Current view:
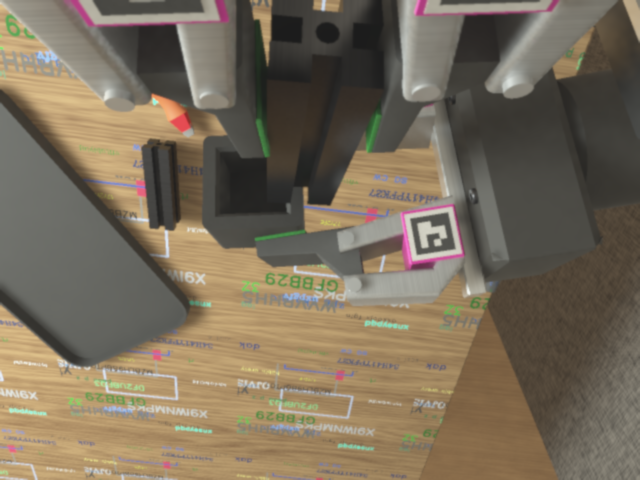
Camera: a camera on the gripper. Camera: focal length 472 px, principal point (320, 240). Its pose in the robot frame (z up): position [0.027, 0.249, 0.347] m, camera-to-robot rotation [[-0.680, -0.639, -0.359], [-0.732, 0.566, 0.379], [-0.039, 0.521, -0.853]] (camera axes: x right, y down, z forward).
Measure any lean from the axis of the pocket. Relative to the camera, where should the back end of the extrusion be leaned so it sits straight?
Away from the camera
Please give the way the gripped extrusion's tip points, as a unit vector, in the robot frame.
[-0.41, 0.57, -0.71]
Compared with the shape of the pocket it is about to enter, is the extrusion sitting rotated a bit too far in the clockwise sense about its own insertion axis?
Yes
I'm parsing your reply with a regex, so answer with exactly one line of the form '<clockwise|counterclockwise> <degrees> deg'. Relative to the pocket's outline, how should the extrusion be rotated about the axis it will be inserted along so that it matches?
counterclockwise 4 deg
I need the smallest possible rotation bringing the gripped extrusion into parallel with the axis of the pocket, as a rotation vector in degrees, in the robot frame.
[-3, 3, 4]
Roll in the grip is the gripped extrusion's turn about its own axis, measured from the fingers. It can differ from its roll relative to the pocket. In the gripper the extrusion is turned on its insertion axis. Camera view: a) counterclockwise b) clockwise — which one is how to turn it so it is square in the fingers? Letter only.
a
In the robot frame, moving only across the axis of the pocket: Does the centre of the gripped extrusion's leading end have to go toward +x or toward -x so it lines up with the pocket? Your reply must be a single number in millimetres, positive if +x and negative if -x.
10.4
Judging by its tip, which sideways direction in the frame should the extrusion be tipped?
Right
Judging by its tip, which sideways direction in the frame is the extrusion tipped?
Left
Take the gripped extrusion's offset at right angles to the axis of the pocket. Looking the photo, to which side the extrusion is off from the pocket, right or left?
Right
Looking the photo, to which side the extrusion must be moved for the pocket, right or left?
Left
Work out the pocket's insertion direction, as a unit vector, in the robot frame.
[-0.49, 0.50, -0.71]
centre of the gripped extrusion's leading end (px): (299, 173)
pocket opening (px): (252, 180)
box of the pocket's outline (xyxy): [218, 147, 286, 213]
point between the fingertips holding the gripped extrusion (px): (316, 110)
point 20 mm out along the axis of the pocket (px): (243, 155)
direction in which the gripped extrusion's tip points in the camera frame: [-0.11, 0.22, 0.97]
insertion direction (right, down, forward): [-0.01, 0.23, 0.97]
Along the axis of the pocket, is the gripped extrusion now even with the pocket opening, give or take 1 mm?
no
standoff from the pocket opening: 4.0 mm
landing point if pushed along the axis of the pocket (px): (300, 178)
